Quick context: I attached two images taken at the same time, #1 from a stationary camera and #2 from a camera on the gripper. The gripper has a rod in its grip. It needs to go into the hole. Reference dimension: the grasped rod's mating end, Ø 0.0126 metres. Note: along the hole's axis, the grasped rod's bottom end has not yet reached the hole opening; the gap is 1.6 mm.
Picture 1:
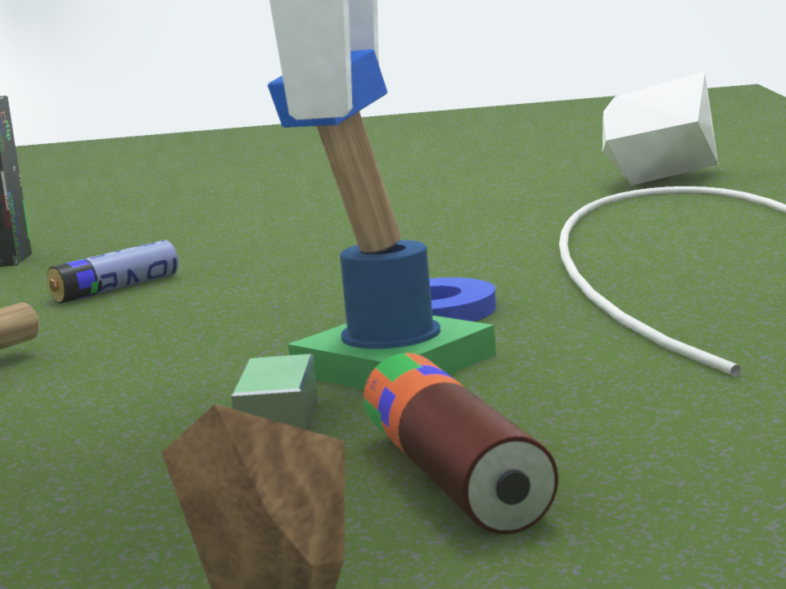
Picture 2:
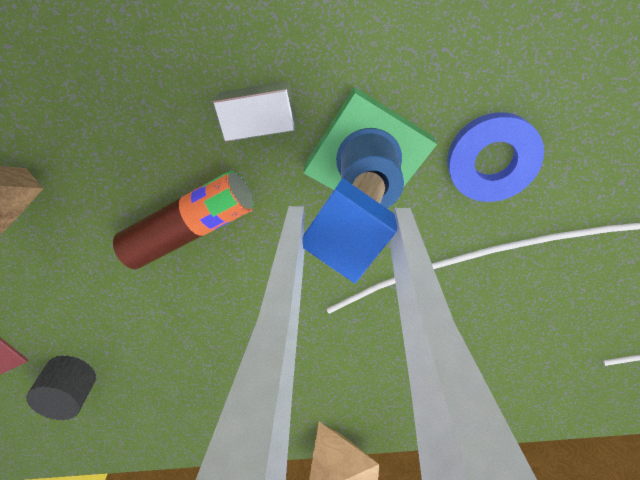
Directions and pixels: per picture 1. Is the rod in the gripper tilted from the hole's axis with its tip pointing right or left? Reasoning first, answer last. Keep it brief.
Tip at [381, 245]
30 mm back along its center line: [348, 149]
If it were straight, that would be at [371, 141]
The difference has a component of 23.7 px left
At about 3.57 px/mm, that's 23.7 / 3.57 = 6.6 mm
Its rear end leans asin(6.6 / 30) = 13° that way, so its tip points right
Final answer: right

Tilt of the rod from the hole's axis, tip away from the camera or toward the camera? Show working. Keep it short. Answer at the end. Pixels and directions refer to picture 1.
If it were straight, the rod would be seen about 78° from end-on
It's seen about 70° from end-on
Its rear end leans 78 - 70 = 8° toward the camera, so its tip points away from the camera
Final answer: away

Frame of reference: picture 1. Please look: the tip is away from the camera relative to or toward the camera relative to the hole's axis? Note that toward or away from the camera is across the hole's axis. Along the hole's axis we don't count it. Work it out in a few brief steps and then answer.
Picture 1: tip at [381, 245], hole at [383, 249]
Picture 2: tip at [369, 186], hole at [372, 185]
Let g be the gap along the axis, d the offset away from picture 1's camera, and s the offset to the right in picture 1
s ≈ -0.4 mm
In picture 1 it looks 1.2 mm out along the axis: 0.98 g + 0.21 d = 1.2
In picture 2 it looks -1.4 mm across the axis (right is positive): 1.0 d + 0.06 s = -1.4
Solving: g = 1.5 mm, d = -1.4 mm
Final answer: toward
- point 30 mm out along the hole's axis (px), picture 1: [373, 145]
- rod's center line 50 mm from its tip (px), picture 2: [347, 232]
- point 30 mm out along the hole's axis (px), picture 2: [377, 224]
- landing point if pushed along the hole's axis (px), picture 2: [368, 185]
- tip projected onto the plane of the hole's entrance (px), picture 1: [381, 250]

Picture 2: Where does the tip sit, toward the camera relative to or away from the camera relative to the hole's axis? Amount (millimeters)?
toward, 0.3 mm

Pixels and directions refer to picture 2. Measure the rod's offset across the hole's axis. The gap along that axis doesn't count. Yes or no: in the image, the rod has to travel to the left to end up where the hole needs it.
No
